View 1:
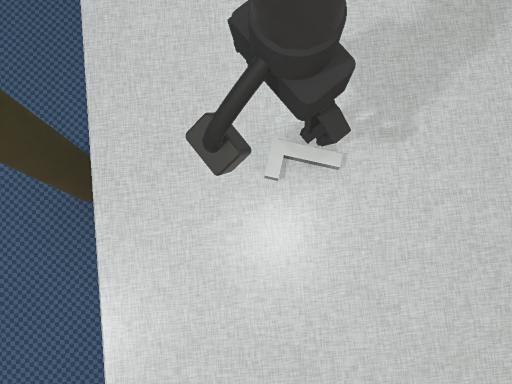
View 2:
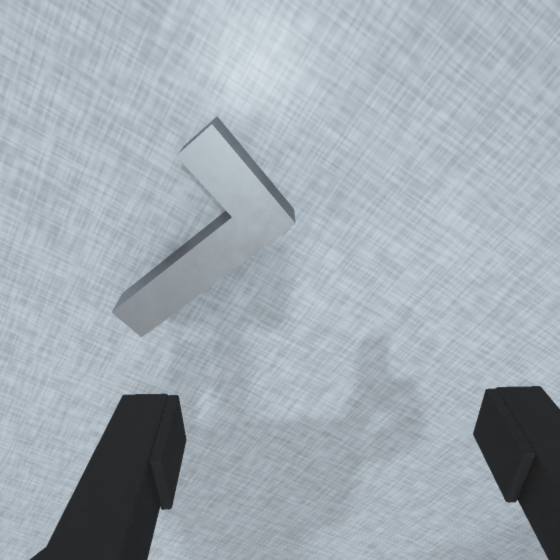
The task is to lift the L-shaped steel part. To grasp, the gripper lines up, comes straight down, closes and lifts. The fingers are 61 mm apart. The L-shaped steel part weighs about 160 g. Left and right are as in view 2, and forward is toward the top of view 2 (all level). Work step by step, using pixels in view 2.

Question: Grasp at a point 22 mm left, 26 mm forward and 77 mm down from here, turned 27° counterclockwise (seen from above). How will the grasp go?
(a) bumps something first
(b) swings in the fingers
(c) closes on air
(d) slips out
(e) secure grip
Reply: Open fingertips: [165, 220] and [326, 135]
Their height above the table: 7 mm
Way in: clear.
The fingers overlap it by 7 mm from their tips.
Width at the pads: 16 mm
Once gripped, the pads press on it head-on.
Weight: about 160 g
Center of mass: [206, 239], 24 mm horizontally from the middle of where it's gripped
The pads can hold that.
Answer: e
